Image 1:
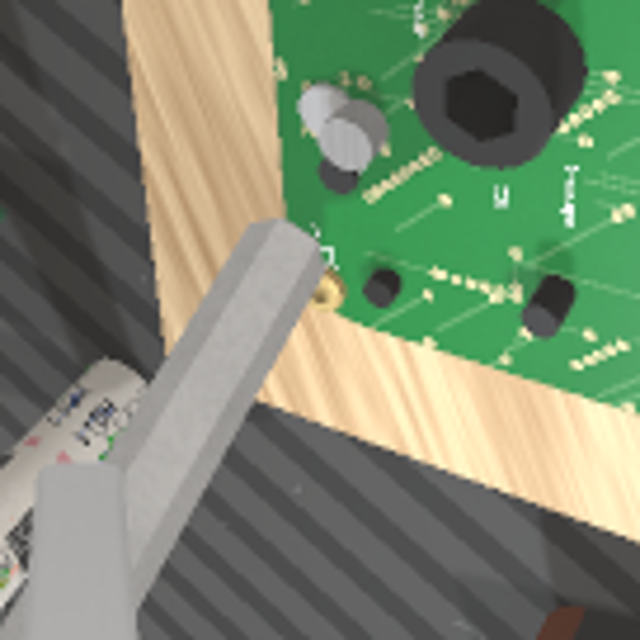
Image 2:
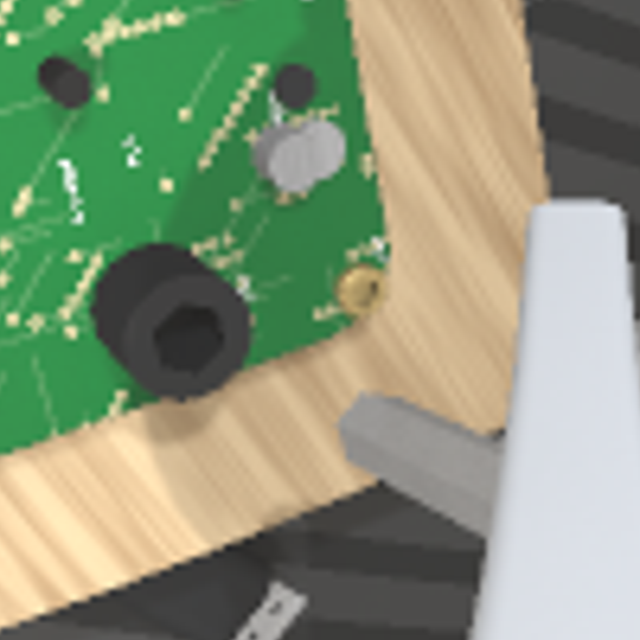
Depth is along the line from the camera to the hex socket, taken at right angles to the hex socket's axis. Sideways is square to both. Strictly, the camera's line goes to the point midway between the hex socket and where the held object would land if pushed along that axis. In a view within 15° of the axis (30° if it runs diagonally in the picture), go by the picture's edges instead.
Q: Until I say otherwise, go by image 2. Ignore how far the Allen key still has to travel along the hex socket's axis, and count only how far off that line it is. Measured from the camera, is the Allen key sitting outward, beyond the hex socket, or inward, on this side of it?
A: Outward
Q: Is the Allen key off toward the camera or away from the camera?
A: away from the camera
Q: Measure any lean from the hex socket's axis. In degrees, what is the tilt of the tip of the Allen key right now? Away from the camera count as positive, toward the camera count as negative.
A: +12°
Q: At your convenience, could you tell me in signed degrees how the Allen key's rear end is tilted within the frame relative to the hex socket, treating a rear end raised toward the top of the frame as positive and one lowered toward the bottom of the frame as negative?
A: +5°
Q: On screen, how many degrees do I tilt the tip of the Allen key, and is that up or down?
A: 5°, up
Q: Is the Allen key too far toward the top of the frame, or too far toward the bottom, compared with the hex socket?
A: Too far toward the top
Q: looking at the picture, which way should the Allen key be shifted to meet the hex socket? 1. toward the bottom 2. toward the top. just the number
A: 1
